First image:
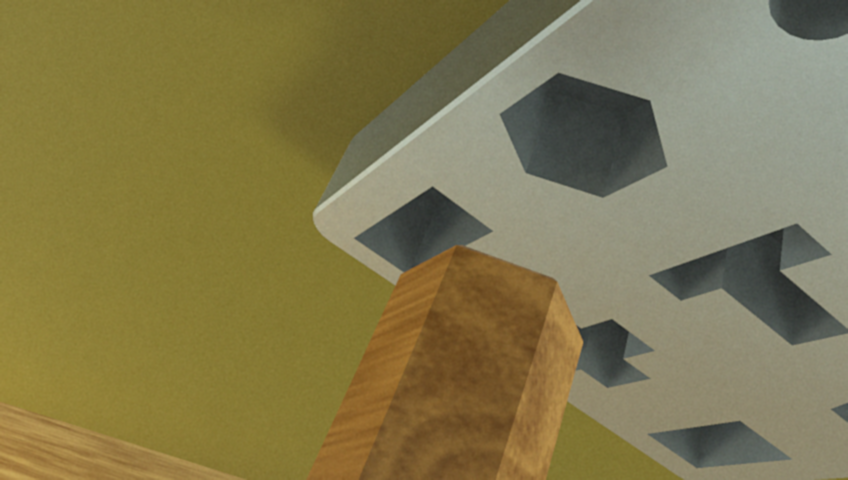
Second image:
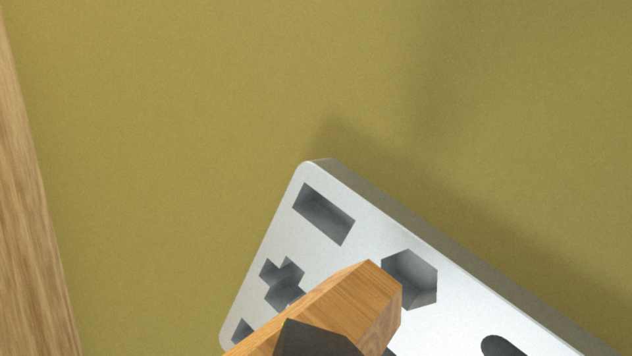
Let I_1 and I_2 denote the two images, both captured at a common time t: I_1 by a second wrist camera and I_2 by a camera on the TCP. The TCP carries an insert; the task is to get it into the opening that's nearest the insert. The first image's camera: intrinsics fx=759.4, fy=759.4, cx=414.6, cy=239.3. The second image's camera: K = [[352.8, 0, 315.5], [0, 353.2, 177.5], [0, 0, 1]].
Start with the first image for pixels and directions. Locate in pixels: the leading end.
(492, 302)
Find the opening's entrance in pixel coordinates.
(582, 140)
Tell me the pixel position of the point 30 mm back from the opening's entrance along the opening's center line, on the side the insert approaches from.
(545, 262)
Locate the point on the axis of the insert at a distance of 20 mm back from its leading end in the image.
(455, 402)
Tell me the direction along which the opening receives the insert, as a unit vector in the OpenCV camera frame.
[0.33, -0.78, 0.54]
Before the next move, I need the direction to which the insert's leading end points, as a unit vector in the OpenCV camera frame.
[0.35, -0.76, 0.55]
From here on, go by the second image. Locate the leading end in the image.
(368, 295)
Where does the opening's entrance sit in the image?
(407, 280)
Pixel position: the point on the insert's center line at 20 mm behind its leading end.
(349, 316)
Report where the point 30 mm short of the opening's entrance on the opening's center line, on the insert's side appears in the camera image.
(387, 305)
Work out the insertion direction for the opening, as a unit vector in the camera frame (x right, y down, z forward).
[0.52, -0.12, 0.85]
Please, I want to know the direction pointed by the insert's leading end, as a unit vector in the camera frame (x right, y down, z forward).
[0.50, -0.10, 0.86]
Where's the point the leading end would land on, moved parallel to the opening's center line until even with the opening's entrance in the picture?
(397, 266)
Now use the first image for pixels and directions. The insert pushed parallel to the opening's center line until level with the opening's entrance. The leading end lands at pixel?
(544, 147)
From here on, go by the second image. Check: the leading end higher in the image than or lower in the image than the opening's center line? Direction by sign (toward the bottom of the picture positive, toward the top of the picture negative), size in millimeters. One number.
-6
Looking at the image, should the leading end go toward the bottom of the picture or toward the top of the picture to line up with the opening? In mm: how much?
Down, 6 mm
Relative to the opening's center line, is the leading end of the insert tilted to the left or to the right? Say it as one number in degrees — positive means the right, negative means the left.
-1
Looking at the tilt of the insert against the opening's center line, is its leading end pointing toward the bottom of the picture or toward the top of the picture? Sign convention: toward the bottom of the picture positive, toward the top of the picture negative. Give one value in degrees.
1
